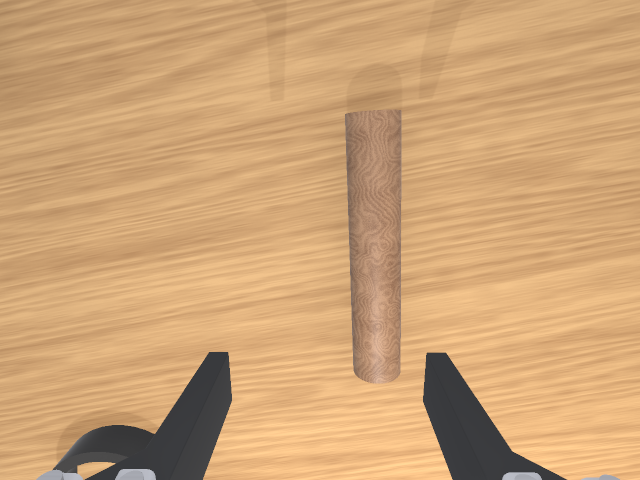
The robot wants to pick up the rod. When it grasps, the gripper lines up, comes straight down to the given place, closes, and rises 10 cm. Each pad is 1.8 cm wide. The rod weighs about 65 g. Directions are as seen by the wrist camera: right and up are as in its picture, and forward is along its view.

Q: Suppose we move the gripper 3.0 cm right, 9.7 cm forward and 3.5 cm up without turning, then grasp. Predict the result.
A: It's held firmly, and lifts cleanly.

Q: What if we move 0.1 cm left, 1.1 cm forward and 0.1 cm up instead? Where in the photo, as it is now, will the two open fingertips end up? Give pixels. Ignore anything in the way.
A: (234, 361) and (412, 362)

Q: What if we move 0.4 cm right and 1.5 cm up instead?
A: (243, 329) and (437, 329)

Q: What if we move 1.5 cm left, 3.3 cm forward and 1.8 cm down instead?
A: (213, 392) and (364, 392)

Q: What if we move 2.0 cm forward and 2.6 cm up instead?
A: (243, 286) and (409, 286)

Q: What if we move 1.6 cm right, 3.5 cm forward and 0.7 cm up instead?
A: (291, 329) and (440, 329)

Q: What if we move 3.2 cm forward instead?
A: (249, 347) and (401, 347)

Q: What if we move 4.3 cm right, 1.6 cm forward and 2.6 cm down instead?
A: (361, 433) and (533, 435)

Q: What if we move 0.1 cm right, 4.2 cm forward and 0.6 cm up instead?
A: (256, 326) and (398, 326)
